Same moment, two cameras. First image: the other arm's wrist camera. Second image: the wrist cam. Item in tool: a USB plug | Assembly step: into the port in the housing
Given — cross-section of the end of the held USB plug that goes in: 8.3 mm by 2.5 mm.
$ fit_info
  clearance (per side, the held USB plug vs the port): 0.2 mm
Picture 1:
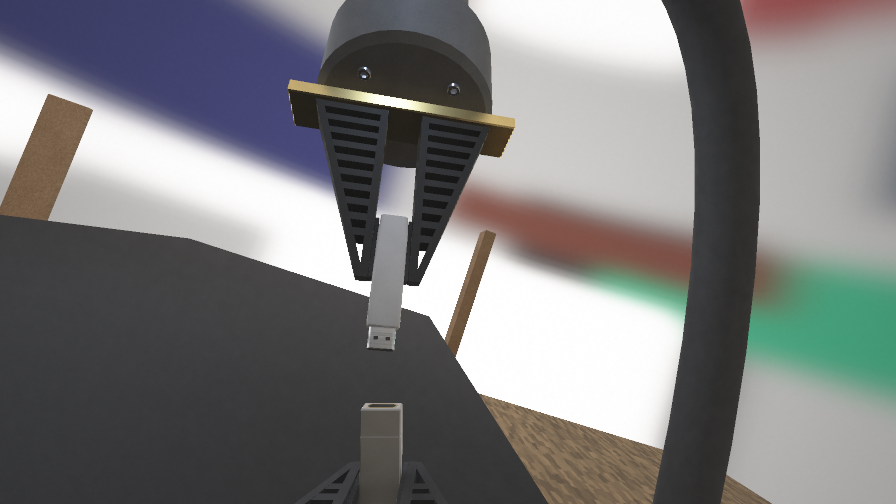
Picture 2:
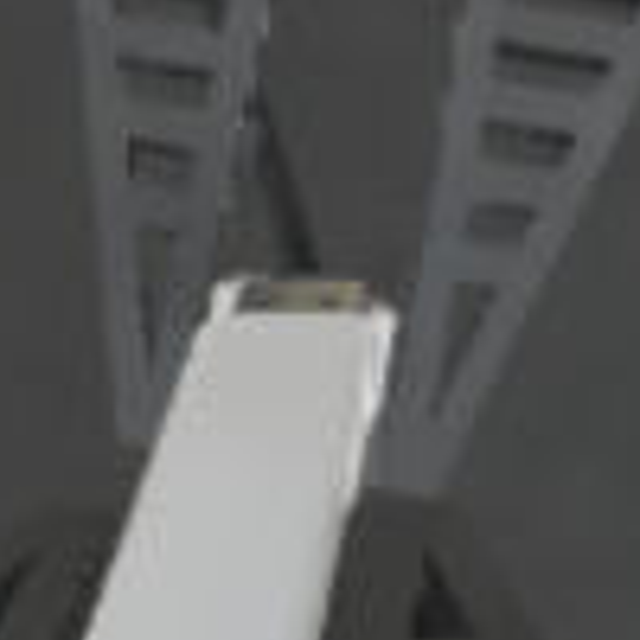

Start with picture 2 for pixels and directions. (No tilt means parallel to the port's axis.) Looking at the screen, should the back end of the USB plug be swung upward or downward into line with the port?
upward

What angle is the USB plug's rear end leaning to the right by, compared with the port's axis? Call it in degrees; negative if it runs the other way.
-5

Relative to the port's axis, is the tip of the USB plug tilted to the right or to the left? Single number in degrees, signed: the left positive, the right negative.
-5

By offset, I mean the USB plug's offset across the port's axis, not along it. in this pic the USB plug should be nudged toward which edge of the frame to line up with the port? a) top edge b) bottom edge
b

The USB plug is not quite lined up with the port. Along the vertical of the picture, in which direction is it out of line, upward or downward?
Upward

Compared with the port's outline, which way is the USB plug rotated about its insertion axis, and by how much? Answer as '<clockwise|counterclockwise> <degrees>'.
counterclockwise 11
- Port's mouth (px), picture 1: [382, 405]
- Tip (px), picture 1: [380, 350]
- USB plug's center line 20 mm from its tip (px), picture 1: [386, 288]
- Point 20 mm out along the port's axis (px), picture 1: [382, 340]
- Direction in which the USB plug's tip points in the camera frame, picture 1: [-0.03, 0.89, -0.46]
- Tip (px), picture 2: [304, 299]
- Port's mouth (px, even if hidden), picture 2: [296, 348]
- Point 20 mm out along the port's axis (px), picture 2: [289, 362]
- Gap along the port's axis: 18 mm
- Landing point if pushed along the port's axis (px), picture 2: [309, 293]
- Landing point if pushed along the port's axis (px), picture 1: [379, 409]

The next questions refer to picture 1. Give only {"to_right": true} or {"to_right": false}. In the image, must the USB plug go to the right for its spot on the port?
{"to_right": true}

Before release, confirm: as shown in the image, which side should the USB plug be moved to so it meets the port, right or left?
Right
